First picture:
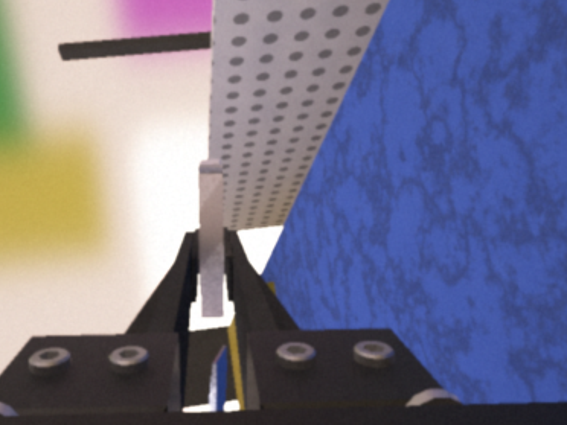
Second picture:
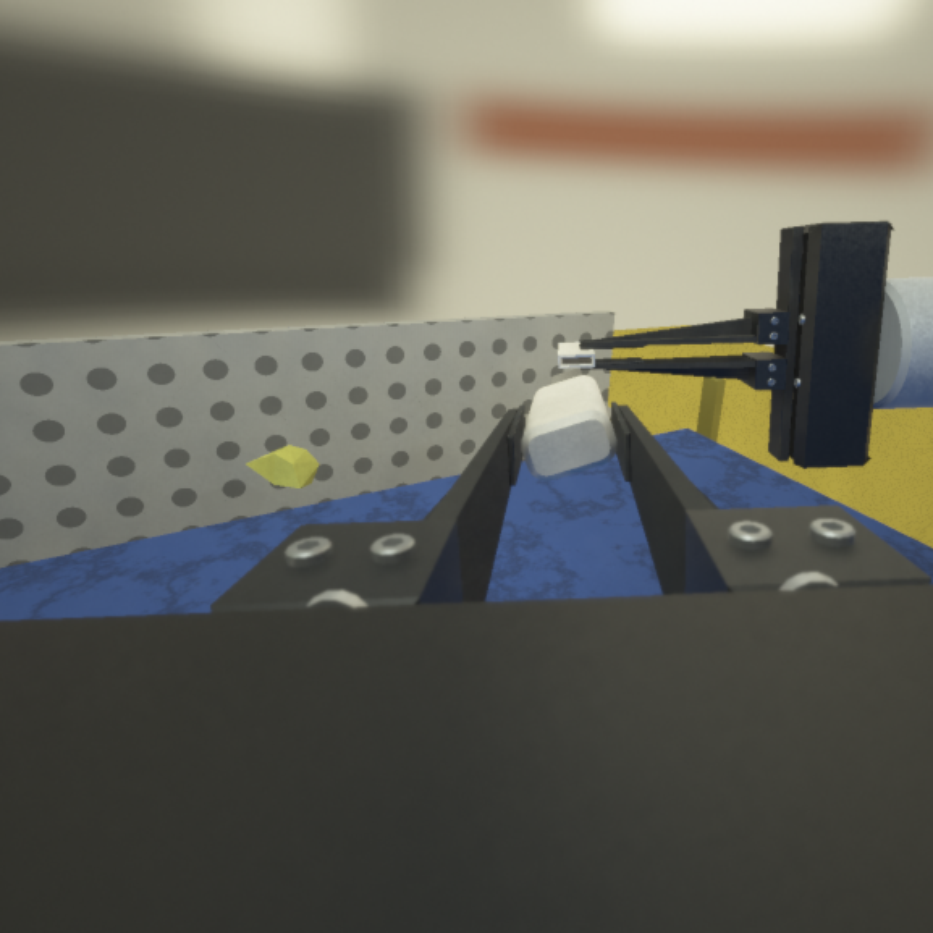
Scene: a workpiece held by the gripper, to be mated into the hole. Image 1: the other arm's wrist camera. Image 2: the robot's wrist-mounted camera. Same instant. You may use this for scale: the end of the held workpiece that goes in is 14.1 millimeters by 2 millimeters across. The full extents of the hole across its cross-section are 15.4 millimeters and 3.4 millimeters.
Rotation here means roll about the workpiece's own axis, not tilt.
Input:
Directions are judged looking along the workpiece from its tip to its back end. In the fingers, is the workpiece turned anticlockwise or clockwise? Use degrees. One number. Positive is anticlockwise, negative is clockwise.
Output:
-16

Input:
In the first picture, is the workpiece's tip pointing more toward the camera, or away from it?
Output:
Toward

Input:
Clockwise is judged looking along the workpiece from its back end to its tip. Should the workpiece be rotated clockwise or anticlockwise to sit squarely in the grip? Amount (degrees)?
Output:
Clockwise, 16°

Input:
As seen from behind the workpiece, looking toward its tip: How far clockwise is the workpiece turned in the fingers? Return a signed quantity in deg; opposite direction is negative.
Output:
-16

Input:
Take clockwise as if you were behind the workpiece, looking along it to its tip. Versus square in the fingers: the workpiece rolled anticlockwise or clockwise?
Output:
Anticlockwise

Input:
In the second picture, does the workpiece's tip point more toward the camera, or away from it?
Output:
Away
